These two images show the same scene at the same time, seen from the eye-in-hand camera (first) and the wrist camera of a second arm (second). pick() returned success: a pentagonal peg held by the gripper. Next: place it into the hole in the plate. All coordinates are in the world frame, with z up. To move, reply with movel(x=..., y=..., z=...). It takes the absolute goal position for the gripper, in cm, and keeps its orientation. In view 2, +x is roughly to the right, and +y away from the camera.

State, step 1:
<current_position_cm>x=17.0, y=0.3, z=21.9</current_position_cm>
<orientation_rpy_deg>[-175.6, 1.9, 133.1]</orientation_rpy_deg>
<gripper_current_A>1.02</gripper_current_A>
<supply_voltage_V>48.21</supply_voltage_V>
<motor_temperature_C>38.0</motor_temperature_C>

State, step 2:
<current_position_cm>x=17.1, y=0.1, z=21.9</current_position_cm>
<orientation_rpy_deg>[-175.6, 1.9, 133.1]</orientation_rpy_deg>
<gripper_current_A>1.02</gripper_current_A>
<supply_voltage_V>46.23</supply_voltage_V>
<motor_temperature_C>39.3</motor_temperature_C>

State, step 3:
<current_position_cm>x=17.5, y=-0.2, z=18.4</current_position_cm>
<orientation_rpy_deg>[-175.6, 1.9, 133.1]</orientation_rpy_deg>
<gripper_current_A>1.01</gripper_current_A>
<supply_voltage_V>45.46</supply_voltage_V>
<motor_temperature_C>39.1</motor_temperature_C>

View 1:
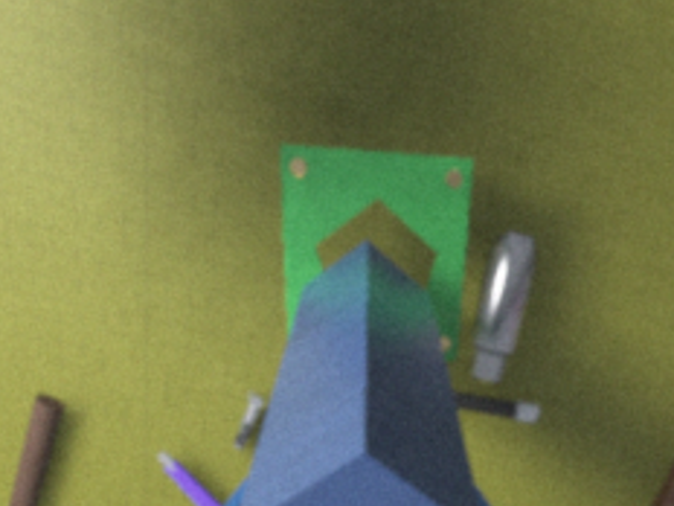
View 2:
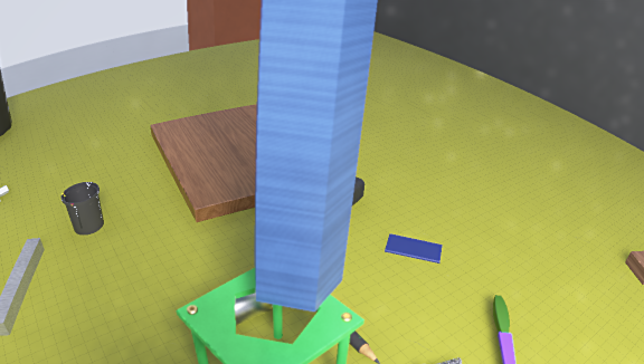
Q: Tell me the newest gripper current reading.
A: 1.01 A
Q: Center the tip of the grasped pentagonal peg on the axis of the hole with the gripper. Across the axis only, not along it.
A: movel(x=16.6, y=-0.7, z=18.4)
